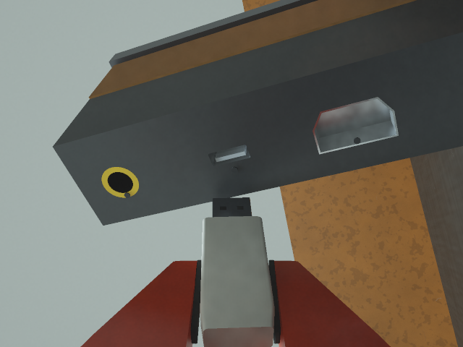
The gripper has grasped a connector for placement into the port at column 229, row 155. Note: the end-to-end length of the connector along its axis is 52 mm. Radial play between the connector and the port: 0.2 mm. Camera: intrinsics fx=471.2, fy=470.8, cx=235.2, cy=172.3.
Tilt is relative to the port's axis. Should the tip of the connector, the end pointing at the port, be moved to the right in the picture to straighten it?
Yes
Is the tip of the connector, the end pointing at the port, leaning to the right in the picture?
No
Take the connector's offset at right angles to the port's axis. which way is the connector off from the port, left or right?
right
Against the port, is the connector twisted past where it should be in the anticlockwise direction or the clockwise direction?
clockwise
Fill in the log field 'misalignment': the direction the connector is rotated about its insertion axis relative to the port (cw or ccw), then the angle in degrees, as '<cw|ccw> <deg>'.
cw 19
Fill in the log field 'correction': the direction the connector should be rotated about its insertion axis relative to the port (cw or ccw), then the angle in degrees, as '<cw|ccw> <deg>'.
ccw 19
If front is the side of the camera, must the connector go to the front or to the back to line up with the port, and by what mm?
To the front, 16 mm.
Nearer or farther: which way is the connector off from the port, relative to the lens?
Farther
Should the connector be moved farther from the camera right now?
No
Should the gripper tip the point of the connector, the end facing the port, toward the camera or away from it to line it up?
Toward the camera
